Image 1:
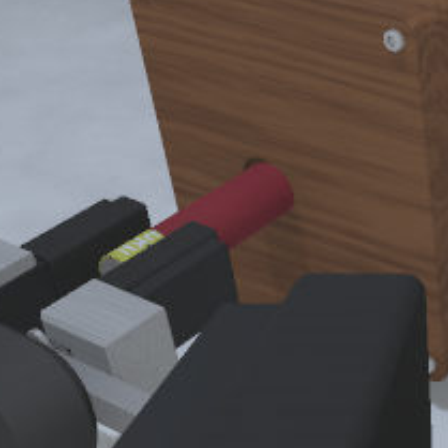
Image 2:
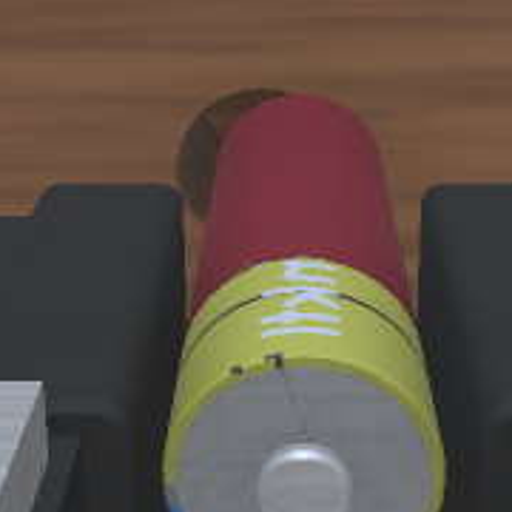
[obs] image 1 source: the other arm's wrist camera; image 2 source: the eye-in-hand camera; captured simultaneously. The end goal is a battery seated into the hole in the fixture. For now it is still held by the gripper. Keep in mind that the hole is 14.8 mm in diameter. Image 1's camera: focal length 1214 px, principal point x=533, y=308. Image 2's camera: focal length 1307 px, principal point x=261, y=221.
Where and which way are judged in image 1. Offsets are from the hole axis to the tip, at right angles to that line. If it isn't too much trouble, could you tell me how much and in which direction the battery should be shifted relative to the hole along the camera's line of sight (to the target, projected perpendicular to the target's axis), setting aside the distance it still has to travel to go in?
2.6 mm away from the camera
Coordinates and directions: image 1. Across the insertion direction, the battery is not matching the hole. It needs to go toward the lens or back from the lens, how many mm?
Back from the lens, 2.6 mm.
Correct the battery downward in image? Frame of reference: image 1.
No
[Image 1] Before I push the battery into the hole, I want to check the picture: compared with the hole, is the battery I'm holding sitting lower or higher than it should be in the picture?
lower
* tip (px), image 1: x=273, y=187
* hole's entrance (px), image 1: x=264, y=183
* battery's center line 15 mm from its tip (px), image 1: x=231, y=214
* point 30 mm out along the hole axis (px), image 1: x=177, y=237
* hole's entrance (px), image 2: x=262, y=172
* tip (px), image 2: x=299, y=173
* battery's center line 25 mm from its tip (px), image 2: x=300, y=287
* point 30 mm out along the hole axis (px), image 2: x=252, y=314
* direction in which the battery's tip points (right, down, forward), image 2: [0.02, -0.34, 0.94]
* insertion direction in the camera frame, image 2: [0.02, -0.34, 0.94]
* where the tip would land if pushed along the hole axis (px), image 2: x=299, y=173
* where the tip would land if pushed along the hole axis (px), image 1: x=273, y=187
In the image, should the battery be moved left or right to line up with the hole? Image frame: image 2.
Left
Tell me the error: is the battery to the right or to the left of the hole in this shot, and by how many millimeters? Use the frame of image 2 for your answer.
To the right, 3.2 millimeters
